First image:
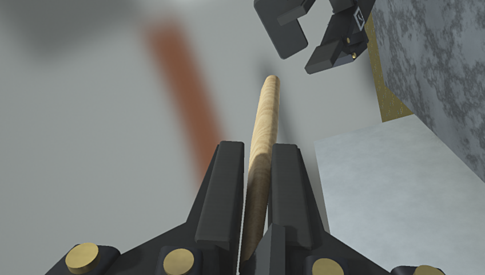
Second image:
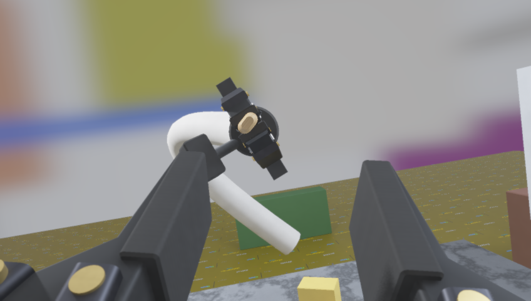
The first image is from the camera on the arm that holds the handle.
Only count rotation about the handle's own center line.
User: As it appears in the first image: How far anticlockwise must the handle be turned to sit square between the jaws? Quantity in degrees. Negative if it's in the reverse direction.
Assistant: 20
